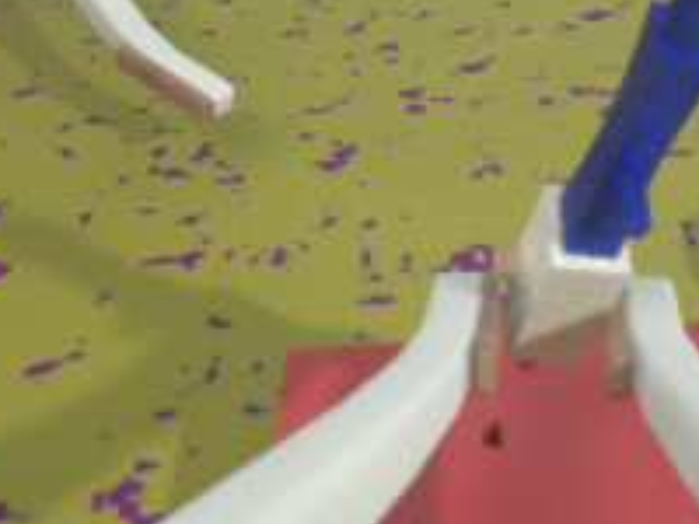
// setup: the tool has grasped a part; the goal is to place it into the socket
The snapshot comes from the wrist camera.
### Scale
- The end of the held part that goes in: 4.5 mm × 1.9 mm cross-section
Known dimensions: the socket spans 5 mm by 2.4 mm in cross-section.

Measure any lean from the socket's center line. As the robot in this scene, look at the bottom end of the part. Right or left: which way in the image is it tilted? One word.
left
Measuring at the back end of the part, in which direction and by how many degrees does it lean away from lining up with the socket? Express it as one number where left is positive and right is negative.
-15°
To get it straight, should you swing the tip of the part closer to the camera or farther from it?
closer
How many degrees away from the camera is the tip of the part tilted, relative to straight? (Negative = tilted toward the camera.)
23°
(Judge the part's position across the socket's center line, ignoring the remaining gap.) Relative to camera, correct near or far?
Near
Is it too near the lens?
No
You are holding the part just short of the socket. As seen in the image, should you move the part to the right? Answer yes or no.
No
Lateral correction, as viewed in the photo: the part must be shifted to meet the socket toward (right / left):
Left
